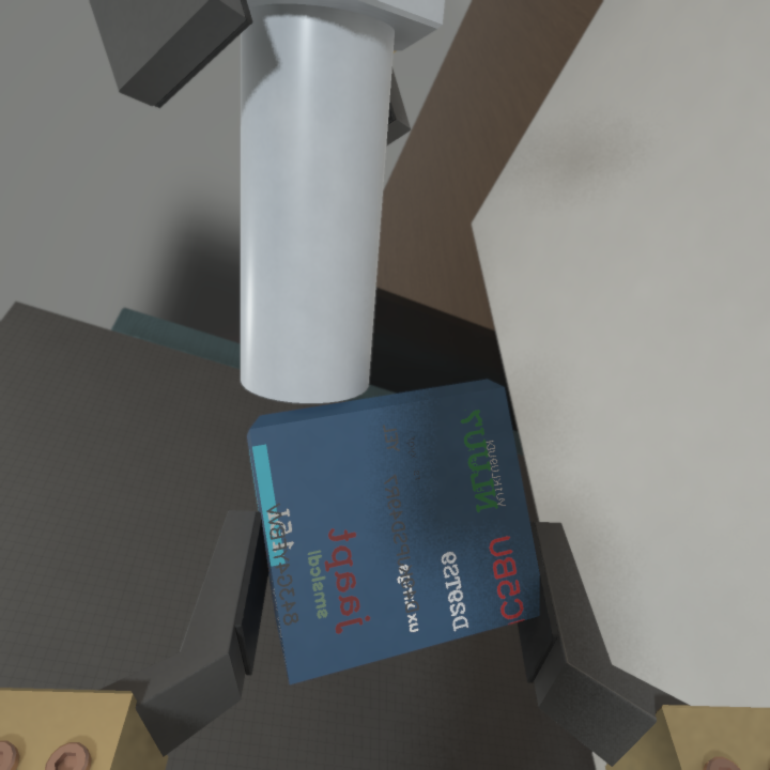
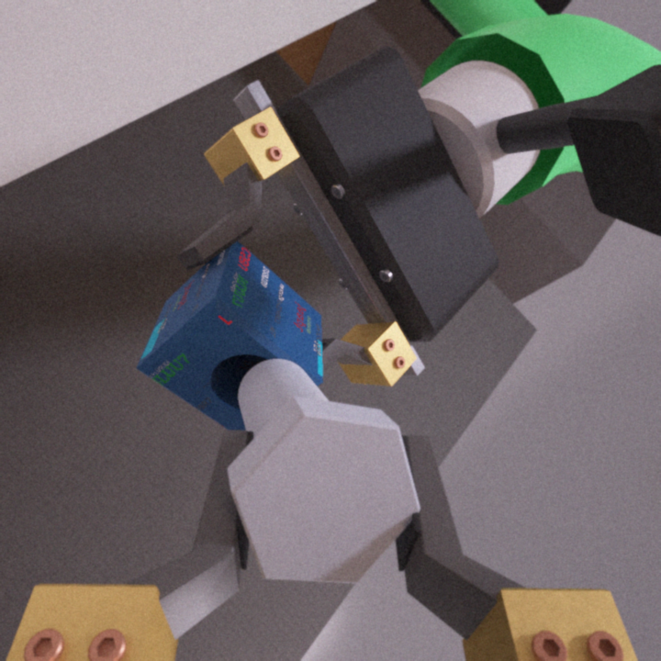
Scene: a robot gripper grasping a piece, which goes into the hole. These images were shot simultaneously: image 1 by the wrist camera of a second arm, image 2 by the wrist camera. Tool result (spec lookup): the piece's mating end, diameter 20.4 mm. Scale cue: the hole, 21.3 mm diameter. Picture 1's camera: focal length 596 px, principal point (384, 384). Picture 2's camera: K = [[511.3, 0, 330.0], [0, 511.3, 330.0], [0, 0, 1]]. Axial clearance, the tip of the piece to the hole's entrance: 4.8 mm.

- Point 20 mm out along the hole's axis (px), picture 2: (240, 436)
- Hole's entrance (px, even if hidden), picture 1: (336, 407)
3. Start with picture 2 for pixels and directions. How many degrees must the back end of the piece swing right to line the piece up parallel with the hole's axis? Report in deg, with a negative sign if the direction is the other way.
-9
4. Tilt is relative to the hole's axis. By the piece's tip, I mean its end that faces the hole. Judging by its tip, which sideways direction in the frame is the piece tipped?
Left
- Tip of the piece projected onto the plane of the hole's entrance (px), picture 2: (276, 383)
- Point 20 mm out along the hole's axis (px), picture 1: (317, 294)
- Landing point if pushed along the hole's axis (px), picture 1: (310, 409)
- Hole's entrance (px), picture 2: (248, 384)
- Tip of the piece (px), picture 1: (305, 380)
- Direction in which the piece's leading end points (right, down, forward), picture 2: [-0.26, -0.18, 0.95]
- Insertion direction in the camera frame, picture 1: [0.17, 0.98, -0.07]
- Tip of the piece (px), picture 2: (275, 394)
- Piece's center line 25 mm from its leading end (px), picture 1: (311, 220)
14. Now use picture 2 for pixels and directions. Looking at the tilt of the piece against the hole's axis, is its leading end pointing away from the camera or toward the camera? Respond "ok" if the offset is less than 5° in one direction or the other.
Away
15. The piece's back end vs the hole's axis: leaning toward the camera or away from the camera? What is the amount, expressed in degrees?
Toward, 26°
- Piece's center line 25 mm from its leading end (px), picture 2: (292, 427)
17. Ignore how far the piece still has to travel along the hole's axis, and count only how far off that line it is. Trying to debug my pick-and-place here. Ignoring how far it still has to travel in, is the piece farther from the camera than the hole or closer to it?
Closer
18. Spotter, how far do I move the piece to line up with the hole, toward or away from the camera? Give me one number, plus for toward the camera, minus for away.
-1.4 mm
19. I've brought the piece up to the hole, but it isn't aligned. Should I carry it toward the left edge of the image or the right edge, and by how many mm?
The left edge, 7.8 mm
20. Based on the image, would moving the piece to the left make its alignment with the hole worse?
No
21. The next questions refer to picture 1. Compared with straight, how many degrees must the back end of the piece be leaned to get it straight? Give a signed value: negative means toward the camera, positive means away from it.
+25°
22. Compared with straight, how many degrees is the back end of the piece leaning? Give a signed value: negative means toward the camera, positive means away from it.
-25°
